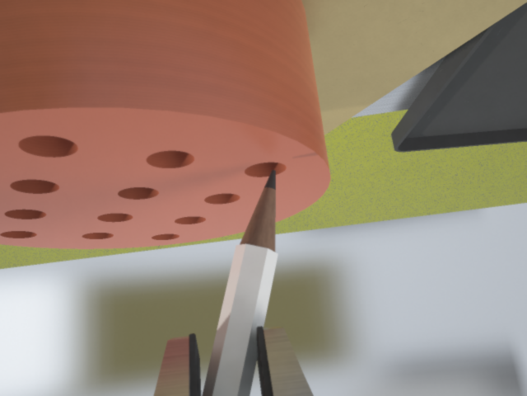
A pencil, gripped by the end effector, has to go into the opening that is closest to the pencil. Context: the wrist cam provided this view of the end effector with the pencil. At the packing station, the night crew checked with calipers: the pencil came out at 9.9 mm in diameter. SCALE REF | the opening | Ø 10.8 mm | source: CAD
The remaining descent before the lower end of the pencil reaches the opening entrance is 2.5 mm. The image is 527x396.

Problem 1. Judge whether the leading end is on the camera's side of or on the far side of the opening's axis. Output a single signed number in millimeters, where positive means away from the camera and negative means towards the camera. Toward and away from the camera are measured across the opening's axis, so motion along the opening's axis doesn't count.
-5.9
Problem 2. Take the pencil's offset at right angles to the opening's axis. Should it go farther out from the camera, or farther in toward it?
Farther out from the camera, 5.9 mm.
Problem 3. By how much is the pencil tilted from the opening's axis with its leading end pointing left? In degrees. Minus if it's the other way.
-18
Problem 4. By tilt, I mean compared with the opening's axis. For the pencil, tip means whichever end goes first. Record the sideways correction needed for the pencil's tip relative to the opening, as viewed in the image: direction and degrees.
Left, 18°
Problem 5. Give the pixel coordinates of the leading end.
[273, 170]
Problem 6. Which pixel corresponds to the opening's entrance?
[265, 170]
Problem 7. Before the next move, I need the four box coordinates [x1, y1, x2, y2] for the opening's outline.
[244, 162, 286, 177]
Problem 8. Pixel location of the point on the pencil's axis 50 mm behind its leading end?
[227, 389]
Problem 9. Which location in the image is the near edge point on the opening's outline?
[264, 162]
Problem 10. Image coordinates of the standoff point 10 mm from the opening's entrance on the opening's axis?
[269, 207]
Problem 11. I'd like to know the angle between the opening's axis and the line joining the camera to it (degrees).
70 deg
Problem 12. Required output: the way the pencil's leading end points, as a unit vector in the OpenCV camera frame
[0.20, -0.94, 0.27]
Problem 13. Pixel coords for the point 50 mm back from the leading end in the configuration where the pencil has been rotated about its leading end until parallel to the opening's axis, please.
[300, 393]
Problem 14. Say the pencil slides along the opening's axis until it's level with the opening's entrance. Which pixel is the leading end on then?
[272, 160]
